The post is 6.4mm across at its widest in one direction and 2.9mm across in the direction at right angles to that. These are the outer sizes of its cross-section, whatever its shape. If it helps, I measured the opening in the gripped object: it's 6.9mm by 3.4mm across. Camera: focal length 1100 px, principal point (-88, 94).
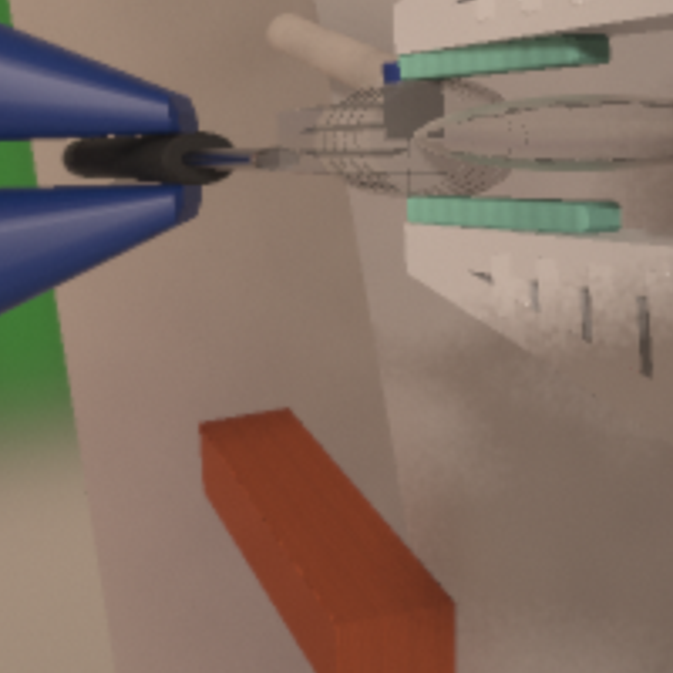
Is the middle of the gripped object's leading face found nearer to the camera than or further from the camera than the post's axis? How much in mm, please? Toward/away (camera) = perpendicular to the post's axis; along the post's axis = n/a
Further, 0.4 mm
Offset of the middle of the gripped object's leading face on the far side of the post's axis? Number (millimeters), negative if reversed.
0.4
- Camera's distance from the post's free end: 13.9 cm
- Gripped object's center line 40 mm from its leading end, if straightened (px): (577, 134)
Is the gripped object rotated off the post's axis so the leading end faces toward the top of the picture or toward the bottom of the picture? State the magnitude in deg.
0°
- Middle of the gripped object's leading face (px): (324, 141)
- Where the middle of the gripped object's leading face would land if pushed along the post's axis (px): (279, 142)
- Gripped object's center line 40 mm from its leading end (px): (560, 133)
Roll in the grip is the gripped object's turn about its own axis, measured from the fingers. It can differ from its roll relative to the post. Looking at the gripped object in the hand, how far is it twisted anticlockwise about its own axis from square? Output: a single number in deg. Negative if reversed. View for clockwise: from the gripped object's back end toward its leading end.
-1
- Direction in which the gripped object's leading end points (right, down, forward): [-0.06, 0.06, 1.00]
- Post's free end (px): (277, 158)
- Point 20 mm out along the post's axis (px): (360, 159)
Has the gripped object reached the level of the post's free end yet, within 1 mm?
No
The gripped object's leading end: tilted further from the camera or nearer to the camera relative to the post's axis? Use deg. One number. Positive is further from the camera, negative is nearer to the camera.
2
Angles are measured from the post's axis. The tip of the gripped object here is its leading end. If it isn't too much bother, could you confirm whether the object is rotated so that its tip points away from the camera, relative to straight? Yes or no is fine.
Yes
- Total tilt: 2°
